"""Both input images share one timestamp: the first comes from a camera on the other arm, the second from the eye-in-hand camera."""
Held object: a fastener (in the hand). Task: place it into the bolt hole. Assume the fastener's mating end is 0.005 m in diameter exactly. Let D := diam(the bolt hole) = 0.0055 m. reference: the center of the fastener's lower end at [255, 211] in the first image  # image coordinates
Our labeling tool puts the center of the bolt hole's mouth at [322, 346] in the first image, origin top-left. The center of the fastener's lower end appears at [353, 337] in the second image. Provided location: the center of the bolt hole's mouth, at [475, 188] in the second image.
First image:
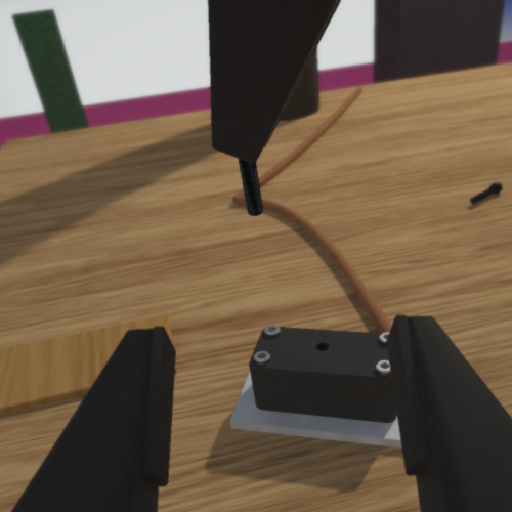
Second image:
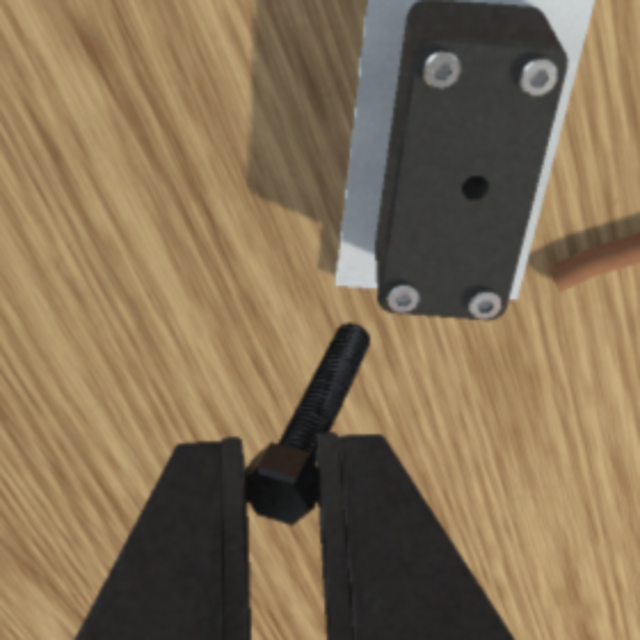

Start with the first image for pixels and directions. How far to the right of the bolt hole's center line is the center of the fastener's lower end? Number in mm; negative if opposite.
-19.1
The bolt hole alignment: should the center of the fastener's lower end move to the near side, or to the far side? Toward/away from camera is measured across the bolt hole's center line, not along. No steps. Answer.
far side
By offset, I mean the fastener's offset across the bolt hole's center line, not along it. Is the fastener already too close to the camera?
Yes
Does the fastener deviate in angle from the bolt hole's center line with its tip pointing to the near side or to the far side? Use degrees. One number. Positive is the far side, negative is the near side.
16.8
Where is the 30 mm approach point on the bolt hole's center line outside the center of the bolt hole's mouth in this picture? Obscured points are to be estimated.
[318, 287]
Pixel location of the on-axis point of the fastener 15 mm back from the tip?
[248, 171]
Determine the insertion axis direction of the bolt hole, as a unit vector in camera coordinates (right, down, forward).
[0.10, 0.81, 0.58]
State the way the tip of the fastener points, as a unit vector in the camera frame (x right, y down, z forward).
[0.09, 0.61, 0.79]
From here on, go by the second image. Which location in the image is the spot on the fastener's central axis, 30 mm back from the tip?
[276, 495]
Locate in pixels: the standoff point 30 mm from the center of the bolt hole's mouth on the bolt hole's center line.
[493, 263]
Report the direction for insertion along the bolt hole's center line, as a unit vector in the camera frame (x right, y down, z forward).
[0.06, -0.63, 0.77]
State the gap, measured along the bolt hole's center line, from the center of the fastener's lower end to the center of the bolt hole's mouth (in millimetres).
75.4 mm
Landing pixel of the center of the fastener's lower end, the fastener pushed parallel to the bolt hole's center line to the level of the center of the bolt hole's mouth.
[350, 116]
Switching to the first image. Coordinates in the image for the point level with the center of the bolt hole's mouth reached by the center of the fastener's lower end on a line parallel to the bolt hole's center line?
[278, 388]
